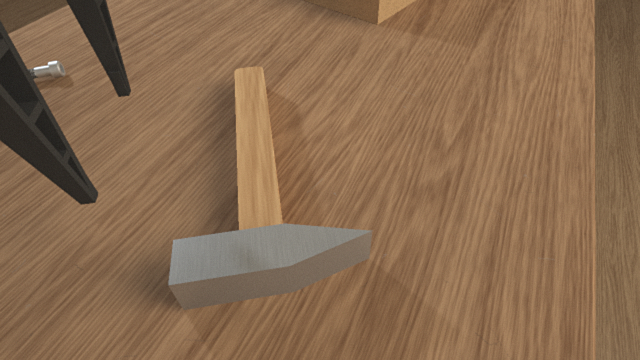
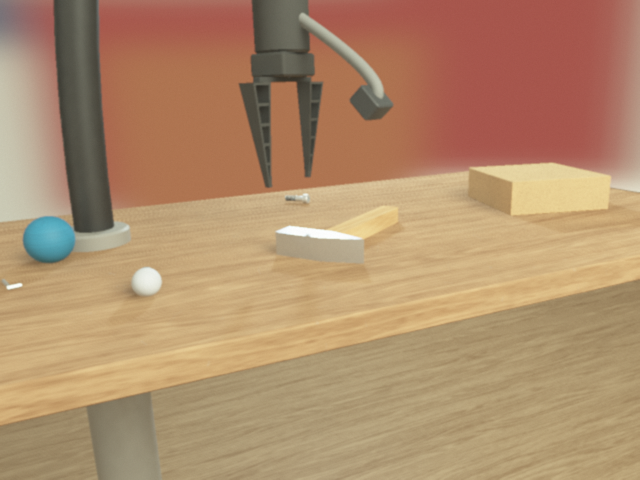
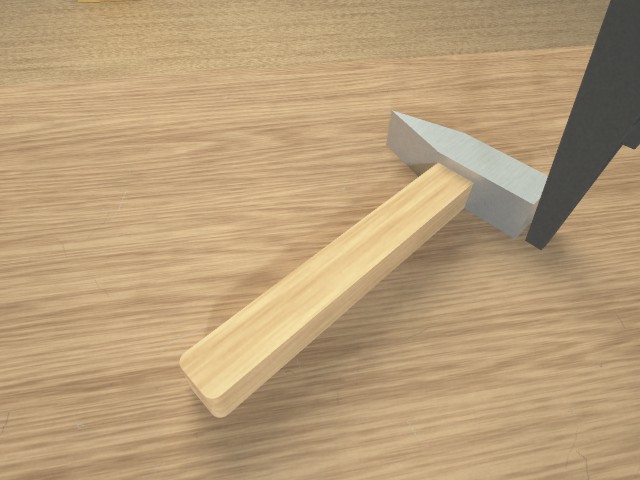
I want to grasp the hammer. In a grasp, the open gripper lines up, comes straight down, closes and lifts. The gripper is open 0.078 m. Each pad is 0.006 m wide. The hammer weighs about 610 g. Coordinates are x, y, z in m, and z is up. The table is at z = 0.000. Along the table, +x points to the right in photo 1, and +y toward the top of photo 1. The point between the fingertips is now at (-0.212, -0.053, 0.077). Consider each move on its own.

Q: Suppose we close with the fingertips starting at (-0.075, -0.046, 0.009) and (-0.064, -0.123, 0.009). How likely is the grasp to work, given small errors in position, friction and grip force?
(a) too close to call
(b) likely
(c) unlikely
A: c

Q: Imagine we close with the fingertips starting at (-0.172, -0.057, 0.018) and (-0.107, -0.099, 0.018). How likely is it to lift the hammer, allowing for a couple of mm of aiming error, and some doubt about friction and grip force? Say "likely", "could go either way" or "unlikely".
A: could go either way

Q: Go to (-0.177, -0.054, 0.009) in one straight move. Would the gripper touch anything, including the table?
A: Yes.
